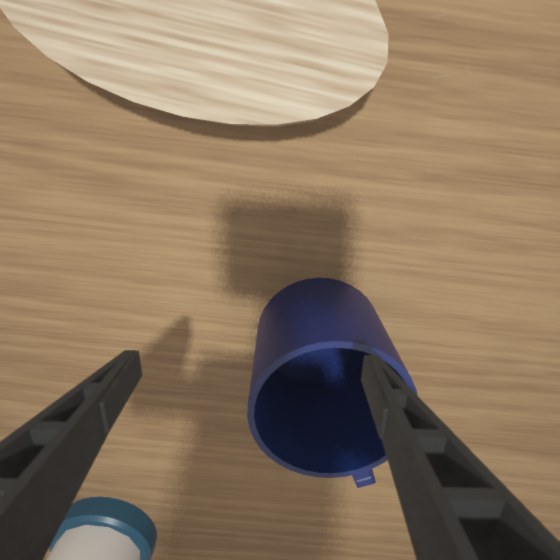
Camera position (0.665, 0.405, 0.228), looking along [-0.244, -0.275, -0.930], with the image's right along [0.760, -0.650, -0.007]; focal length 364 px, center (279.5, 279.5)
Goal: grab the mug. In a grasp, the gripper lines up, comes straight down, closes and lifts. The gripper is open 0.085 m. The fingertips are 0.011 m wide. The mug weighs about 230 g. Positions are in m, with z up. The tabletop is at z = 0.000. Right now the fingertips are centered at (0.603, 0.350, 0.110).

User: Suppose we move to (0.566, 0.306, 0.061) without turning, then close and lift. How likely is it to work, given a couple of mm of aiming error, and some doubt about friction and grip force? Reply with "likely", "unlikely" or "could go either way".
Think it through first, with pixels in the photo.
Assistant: Open fingertips: (187, 397) and (337, 400)
Their height above the table: 0.061 m
Way in: clear.
The fingers overlap it by 0.020 m from their tips.
Width at the pads: 0.005 m
Once gripped, the pads press on it head-on.
Weight: about 230 g
Center of mass: (325, 368), 0.043 m horizontally from the middle of where it's gripped
The pads can hold that.
Answer: likely
